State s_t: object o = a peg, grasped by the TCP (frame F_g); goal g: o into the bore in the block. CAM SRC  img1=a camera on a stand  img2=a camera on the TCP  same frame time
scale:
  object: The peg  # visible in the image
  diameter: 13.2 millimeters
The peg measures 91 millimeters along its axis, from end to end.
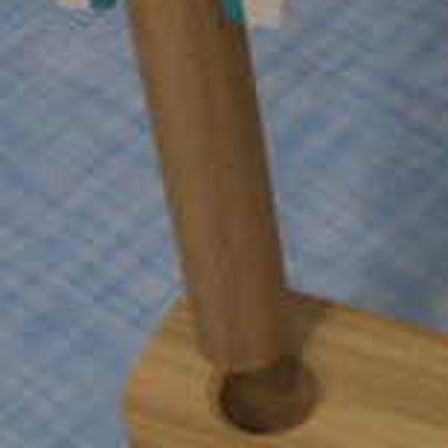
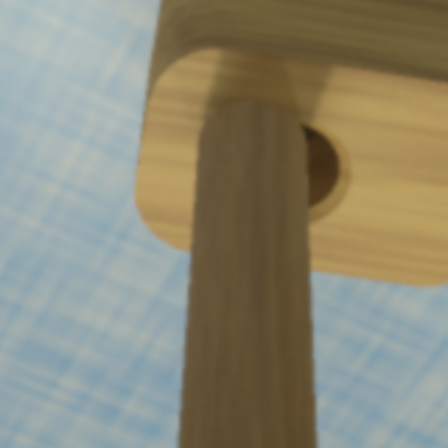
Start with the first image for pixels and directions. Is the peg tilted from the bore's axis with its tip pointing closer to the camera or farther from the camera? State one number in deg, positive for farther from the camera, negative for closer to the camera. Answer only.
0.0
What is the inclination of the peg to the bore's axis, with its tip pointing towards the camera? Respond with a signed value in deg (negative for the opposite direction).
0.0
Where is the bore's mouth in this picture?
(267, 386)
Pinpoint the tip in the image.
(244, 333)
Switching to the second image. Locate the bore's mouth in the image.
(287, 174)
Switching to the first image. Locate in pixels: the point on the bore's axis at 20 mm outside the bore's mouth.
(250, 289)
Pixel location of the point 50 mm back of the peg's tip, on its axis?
(194, 63)
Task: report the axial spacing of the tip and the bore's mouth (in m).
0.0031 m
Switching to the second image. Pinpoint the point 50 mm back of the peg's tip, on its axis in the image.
(248, 419)
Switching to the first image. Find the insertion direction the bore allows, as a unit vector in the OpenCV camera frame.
[0.08, 0.66, 0.74]
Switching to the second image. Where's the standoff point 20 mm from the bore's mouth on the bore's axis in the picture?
(288, 267)
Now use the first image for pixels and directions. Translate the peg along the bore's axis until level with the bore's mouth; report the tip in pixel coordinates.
(247, 347)
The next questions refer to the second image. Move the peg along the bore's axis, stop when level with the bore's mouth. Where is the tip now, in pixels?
(252, 133)
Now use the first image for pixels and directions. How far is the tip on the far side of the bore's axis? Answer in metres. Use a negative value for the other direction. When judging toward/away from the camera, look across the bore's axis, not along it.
0.0071
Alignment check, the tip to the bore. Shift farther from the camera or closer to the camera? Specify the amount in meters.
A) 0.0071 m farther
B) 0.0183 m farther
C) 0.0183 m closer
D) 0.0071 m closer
D
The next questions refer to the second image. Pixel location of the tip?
(251, 146)
